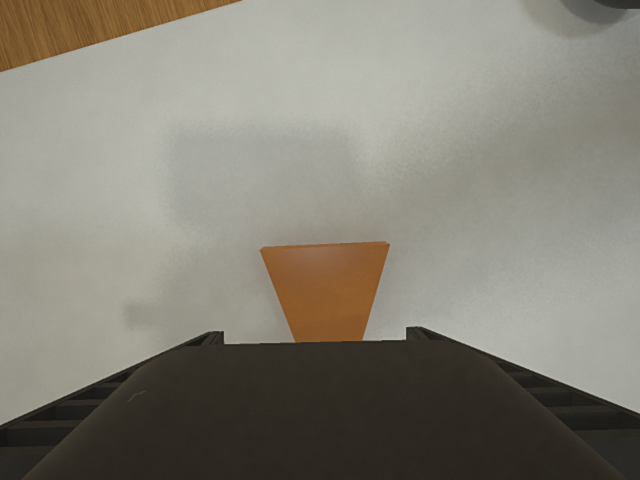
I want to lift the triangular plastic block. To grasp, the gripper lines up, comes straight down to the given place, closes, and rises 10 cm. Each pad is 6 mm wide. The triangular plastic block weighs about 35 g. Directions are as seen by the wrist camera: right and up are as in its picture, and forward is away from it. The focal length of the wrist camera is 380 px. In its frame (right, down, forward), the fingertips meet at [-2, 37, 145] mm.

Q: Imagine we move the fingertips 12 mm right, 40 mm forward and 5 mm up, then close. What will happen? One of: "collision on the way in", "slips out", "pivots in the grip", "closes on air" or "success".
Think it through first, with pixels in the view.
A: Open fingertips: [269, 306] and [411, 303]
Their height above the table: 8 mm
Way in: clear.
The fingers overlap it by 6 mm from their tips.
Width at the pads: 43 mm
Once gripped, the pads press on it about 20° from head-on.
Weight: about 35 g
Center of mass: [327, 309], 2 mm horizontally from the middle of where it's gripped
The pads can hold that.
Answer: success

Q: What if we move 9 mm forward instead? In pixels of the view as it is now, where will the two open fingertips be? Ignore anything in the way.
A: [229, 332] and [400, 328]

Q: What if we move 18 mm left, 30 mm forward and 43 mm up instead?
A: [200, 226] and [351, 223]

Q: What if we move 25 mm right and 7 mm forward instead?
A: [291, 333] and [464, 329]

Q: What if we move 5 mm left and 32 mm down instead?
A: [212, 422] and [393, 417]

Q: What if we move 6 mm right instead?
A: [239, 338] and [420, 334]

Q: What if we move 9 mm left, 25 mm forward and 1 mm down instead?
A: [218, 325] and [373, 322]
